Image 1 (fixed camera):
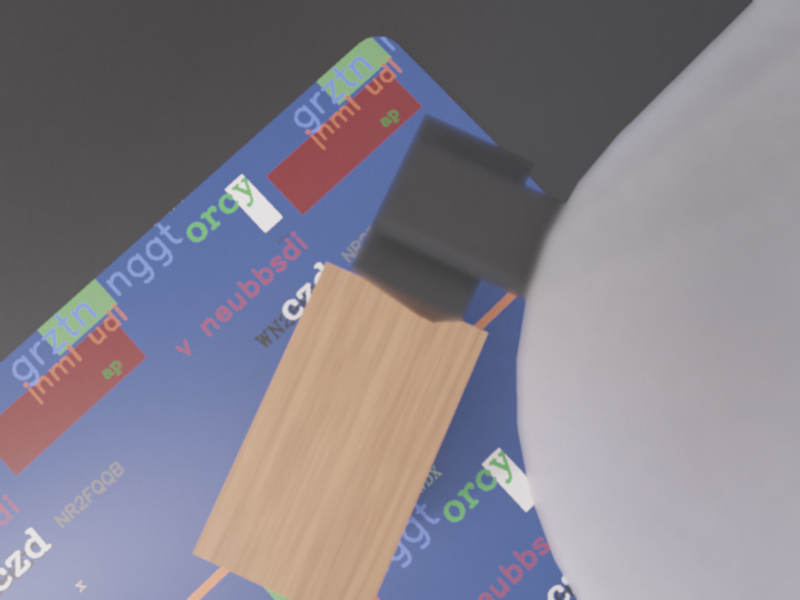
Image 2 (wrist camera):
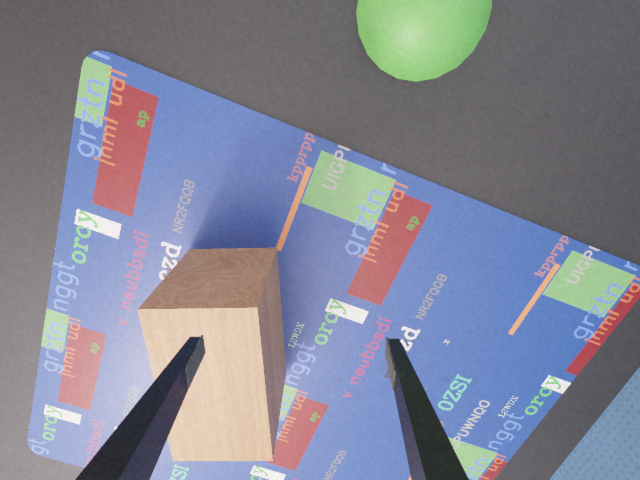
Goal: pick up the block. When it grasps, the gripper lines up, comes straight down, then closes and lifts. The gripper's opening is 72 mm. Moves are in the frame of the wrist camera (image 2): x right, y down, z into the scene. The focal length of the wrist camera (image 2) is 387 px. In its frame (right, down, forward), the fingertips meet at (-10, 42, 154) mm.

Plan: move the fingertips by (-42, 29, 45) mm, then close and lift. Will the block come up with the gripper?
Yes

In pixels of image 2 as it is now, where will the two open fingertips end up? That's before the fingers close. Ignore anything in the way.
(148, 377) and (288, 379)

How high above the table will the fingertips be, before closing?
65 mm

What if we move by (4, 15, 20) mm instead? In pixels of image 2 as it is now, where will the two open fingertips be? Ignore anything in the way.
(226, 365) and (386, 367)

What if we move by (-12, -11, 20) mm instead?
(191, 307) and (351, 308)

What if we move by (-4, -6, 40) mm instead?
(220, 310) and (363, 311)

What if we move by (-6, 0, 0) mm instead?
(190, 343) and (371, 345)

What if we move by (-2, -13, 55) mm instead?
(230, 291) and (364, 292)

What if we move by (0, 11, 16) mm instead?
(215, 359) and (379, 360)

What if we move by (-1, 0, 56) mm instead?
(232, 316) and (365, 317)
